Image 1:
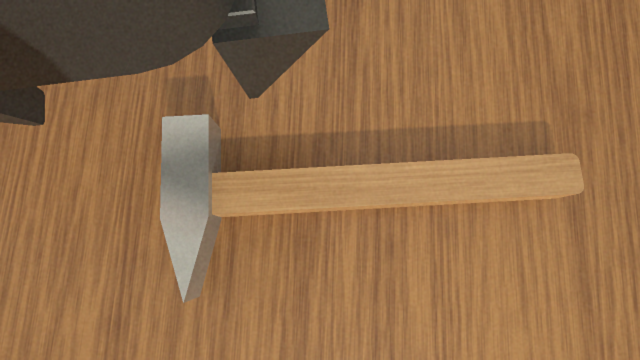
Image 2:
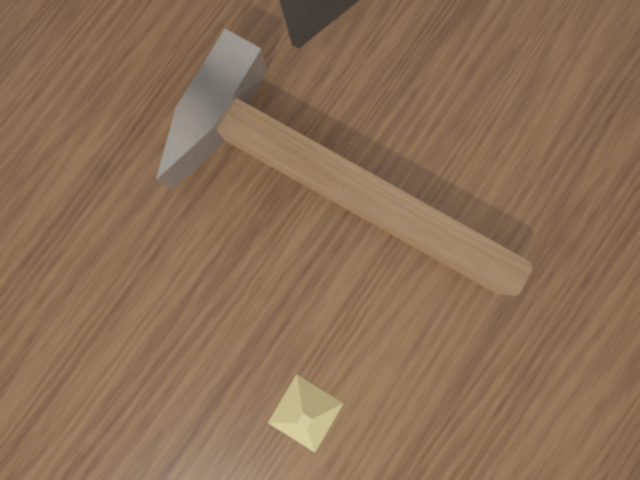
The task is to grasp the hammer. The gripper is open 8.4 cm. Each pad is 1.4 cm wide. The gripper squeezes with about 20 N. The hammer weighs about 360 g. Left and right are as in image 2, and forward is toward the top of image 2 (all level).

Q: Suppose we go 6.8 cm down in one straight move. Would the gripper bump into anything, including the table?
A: Yes.
